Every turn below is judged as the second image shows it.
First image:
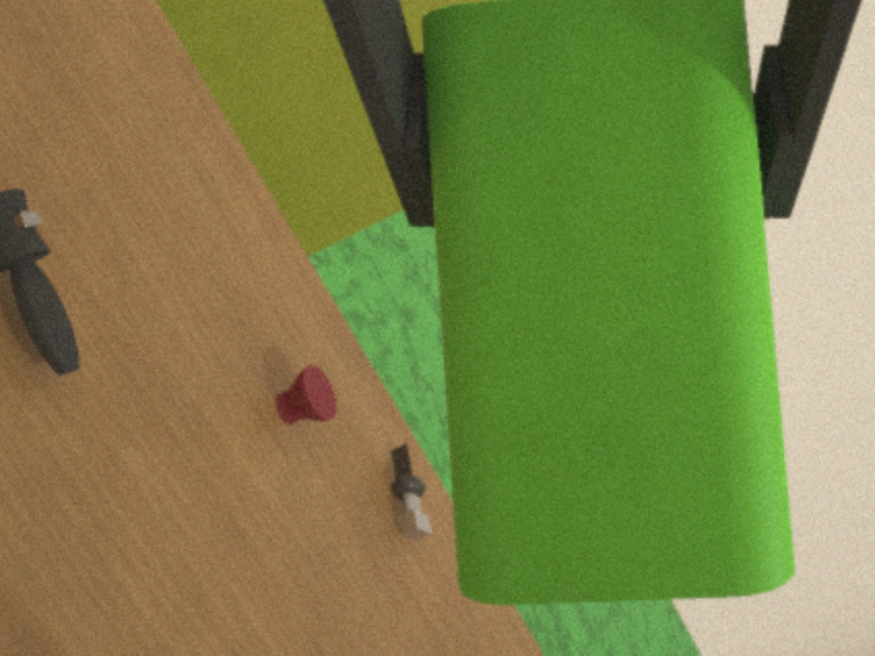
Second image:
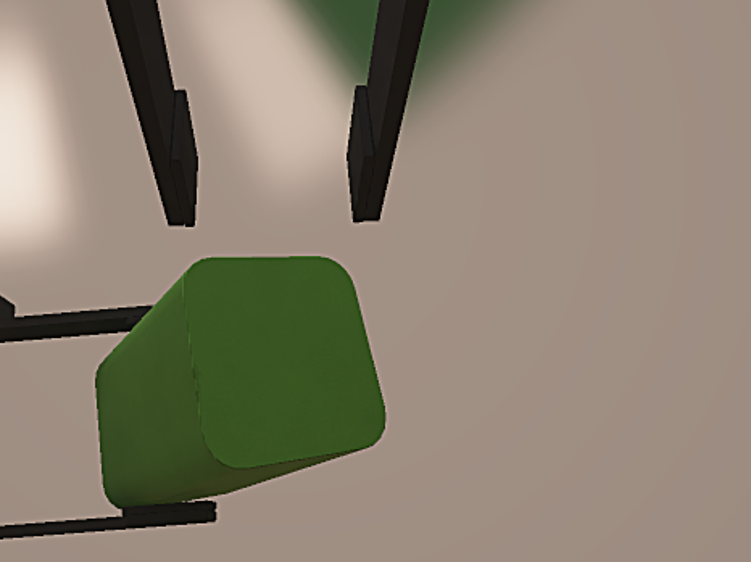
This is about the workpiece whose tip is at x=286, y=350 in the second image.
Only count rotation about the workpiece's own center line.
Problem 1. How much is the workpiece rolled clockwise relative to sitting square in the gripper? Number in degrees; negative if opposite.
-6
